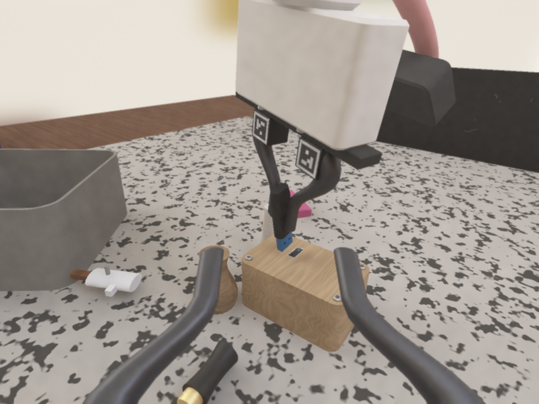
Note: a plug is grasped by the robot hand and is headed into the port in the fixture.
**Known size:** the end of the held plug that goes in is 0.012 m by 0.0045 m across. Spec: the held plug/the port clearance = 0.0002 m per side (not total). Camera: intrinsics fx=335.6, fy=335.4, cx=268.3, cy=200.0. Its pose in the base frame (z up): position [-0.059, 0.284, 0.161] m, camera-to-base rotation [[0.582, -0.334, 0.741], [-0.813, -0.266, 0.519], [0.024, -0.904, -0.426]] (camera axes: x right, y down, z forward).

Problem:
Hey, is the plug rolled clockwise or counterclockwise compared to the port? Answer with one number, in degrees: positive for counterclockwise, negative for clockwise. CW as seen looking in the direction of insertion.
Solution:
-5
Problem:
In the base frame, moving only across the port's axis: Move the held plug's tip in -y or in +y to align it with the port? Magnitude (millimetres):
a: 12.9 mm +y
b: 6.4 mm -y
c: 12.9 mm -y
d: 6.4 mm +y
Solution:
b
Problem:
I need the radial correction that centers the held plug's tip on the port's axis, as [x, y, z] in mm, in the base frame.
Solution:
[4.3, -6.4, 0.0]
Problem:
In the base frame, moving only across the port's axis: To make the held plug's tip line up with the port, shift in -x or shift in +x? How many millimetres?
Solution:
4.3 mm +x
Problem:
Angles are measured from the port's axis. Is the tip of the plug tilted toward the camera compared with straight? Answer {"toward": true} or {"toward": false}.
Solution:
{"toward": false}
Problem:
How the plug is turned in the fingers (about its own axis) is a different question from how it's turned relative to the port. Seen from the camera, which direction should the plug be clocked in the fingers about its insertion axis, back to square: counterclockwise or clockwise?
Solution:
clockwise
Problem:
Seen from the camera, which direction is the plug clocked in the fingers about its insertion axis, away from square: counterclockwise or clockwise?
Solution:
counterclockwise
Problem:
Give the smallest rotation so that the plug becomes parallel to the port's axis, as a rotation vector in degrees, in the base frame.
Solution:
[-1, 13, 0]
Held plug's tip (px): (285, 245)
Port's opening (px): (295, 252)
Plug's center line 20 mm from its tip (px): (282, 223)
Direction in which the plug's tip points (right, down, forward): [0.10, 0.80, 0.59]
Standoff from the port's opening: 5.0 mm
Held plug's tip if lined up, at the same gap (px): (296, 246)
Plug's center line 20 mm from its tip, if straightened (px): (286, 219)
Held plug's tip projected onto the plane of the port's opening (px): (284, 251)
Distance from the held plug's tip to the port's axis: 7.7 mm
